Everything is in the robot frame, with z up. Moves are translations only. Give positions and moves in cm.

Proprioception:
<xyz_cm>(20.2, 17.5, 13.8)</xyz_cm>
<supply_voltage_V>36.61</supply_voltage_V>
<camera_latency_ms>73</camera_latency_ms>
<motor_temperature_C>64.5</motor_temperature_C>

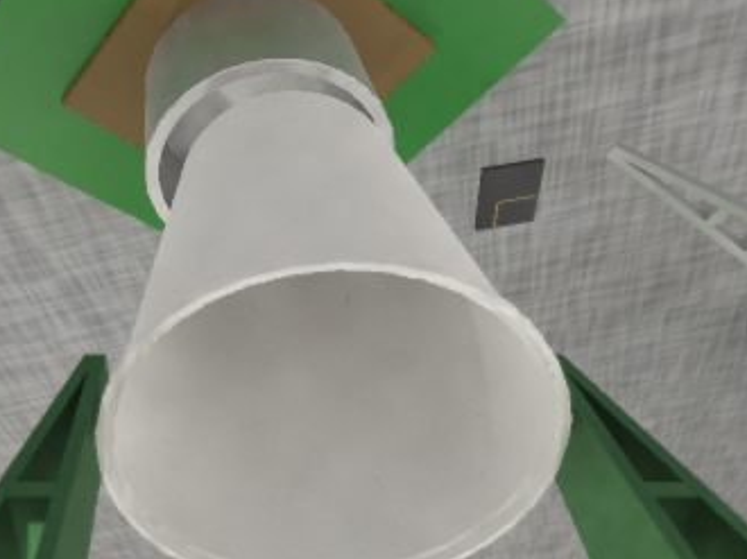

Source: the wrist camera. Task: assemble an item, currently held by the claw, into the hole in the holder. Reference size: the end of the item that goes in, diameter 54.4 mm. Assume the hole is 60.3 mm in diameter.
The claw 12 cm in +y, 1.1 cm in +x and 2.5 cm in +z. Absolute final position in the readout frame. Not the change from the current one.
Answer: (21.3, 29.5, 16.3)
